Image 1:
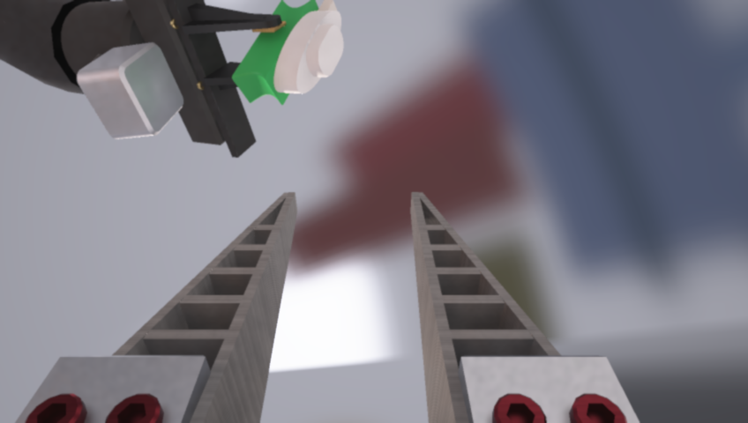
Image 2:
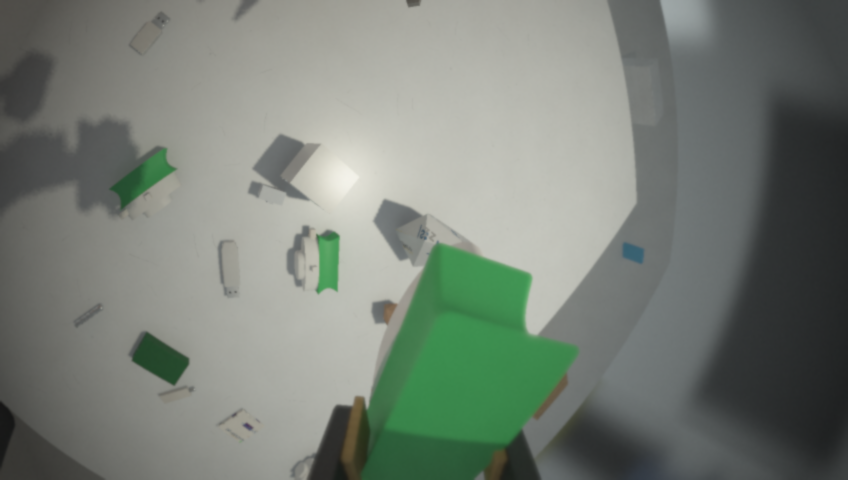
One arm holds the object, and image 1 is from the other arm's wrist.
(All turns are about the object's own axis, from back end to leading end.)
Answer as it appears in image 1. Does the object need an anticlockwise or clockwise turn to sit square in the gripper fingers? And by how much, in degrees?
20 degrees clockwise

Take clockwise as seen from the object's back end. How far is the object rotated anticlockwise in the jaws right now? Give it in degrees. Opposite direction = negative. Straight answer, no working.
-20

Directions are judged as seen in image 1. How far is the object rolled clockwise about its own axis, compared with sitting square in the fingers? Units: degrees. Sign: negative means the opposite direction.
-20

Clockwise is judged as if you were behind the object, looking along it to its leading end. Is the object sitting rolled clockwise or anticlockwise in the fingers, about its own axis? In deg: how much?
20 degrees clockwise
